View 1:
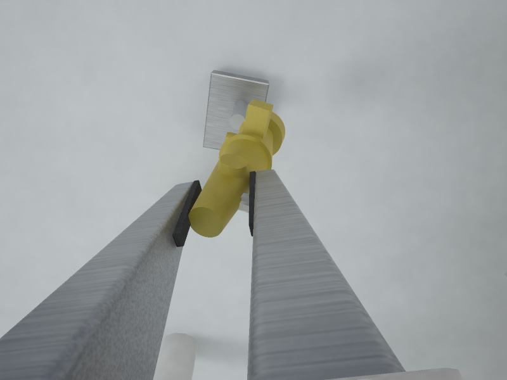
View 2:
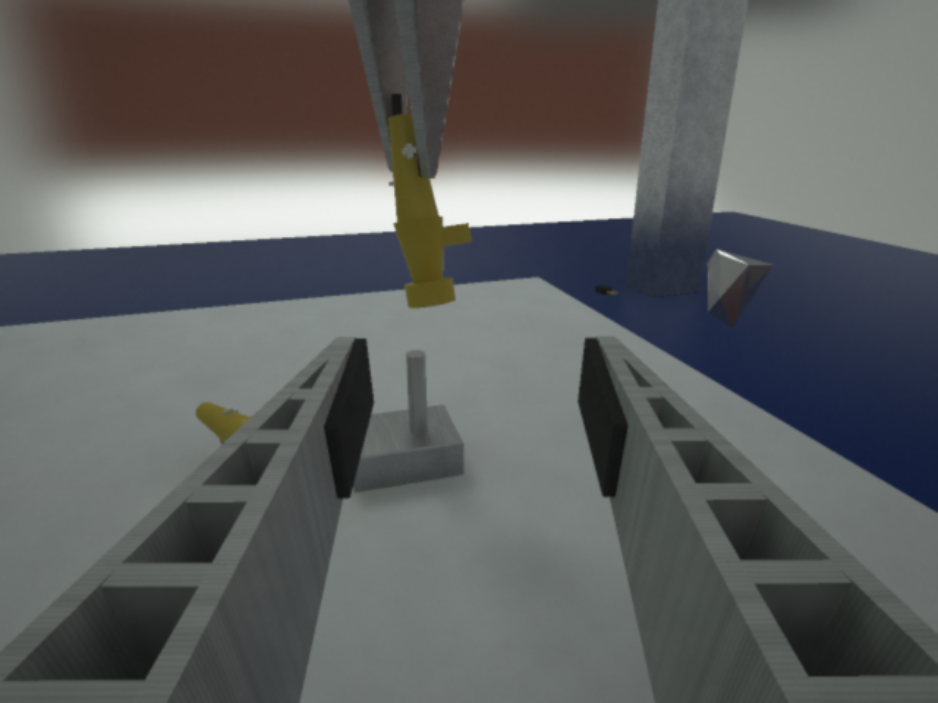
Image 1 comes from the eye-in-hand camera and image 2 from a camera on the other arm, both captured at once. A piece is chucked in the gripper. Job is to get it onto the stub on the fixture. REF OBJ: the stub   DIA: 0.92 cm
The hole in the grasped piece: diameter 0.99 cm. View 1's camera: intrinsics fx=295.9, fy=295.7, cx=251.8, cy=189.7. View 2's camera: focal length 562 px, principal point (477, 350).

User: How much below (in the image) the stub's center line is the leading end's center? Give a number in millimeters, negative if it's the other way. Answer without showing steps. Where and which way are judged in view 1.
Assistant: -3.1
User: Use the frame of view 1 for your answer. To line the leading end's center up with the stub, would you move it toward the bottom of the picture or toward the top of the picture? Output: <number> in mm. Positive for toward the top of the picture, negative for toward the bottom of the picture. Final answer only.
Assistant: -3.1
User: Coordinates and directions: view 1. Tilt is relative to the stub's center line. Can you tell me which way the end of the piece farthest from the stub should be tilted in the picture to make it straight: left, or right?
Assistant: Right
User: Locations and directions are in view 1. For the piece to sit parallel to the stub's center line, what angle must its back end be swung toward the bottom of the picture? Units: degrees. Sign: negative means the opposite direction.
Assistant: -3
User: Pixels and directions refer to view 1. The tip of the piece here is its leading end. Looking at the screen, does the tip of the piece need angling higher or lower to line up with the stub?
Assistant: Lower
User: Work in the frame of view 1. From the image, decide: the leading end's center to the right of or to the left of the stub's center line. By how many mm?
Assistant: right, 14.6 mm
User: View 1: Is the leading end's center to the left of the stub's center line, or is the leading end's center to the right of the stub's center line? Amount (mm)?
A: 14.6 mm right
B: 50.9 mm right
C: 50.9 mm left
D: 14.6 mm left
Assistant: A
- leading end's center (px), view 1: (264, 130)
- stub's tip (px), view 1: (237, 122)
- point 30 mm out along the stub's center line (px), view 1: (234, 137)
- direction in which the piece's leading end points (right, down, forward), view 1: [0.24, -0.49, 0.83]
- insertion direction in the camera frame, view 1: [0.00, -0.46, 0.89]
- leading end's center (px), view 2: (432, 303)
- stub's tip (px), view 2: (415, 353)
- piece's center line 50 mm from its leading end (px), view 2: (412, 186)
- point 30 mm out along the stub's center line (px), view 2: (413, 293)
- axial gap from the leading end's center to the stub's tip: 29.0 mm
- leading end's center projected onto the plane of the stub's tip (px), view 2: (433, 364)
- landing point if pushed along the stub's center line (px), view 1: (262, 116)
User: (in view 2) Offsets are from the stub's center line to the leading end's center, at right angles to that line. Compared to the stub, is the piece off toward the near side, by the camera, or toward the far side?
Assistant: Toward the near side, 12.5 mm.
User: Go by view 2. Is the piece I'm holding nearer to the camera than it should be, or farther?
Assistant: It's nearer than it should be.
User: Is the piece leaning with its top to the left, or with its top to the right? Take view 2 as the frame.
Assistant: Top to the left
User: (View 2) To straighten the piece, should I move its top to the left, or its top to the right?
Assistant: Top to the right
